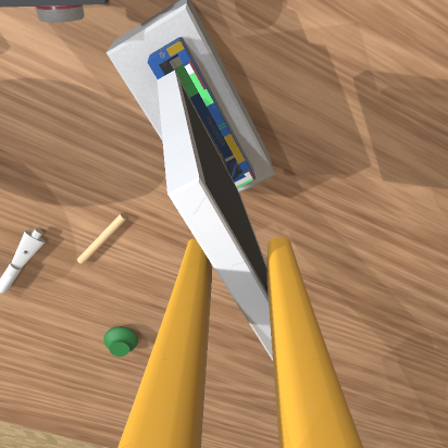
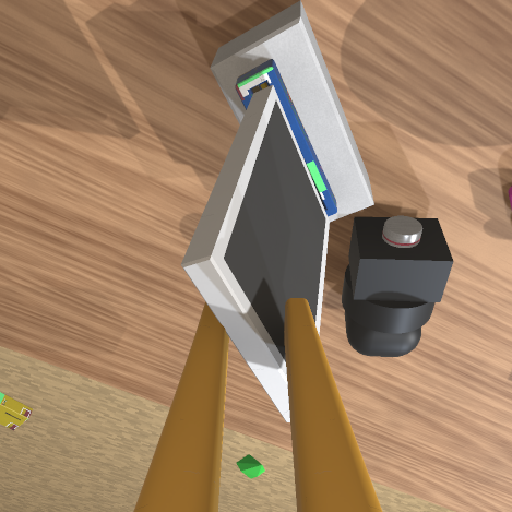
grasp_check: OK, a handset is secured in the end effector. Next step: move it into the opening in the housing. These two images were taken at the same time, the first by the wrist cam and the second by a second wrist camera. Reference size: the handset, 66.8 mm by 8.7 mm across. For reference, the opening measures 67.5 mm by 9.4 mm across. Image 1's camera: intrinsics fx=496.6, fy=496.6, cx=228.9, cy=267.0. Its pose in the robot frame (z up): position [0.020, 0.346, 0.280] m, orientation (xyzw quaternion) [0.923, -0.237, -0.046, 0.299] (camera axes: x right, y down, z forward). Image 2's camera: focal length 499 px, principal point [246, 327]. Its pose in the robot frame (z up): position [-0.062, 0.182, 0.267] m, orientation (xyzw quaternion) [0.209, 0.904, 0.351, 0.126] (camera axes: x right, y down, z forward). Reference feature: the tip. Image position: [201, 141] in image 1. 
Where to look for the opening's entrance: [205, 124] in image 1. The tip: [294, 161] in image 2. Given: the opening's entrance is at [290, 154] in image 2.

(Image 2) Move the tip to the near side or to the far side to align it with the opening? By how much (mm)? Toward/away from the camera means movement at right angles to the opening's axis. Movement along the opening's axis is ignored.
3 mm to the far side

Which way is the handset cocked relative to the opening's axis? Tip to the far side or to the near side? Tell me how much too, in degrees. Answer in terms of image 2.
1° to the near side

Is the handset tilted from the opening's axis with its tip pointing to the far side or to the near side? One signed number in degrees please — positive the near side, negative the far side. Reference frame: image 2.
+1

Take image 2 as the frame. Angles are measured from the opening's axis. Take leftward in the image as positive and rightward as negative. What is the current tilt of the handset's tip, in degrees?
-5°

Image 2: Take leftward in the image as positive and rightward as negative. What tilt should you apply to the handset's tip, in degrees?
5°

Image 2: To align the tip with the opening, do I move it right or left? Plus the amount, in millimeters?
2 mm left

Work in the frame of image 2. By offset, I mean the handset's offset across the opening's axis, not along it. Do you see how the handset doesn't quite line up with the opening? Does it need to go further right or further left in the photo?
It needs to go further left.

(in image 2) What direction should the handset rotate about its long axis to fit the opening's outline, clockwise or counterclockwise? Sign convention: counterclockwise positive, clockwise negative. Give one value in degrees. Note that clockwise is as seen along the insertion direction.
+2

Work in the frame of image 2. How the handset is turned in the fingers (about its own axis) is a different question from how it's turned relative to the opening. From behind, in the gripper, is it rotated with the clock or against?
against
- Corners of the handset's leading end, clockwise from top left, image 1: [159, 80], [174, 72], [238, 193], [225, 200]
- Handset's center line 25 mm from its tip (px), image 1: [207, 161]
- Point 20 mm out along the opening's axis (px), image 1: [206, 139]
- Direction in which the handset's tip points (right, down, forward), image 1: [-0.14, -0.55, 0.82]
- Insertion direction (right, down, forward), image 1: [-0.06, -0.57, 0.82]
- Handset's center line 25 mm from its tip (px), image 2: [288, 190]
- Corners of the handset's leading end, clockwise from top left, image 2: [255, 93], [272, 86], [327, 220], [313, 224]
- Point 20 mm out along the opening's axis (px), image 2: [289, 174]
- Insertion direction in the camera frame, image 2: [0.08, -0.69, 0.72]
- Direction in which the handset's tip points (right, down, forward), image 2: [0.17, -0.70, 0.70]
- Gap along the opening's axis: 14 mm
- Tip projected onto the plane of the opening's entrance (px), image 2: [295, 148]
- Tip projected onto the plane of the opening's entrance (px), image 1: [201, 130]

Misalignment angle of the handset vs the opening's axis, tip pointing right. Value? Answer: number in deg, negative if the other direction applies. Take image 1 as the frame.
-5
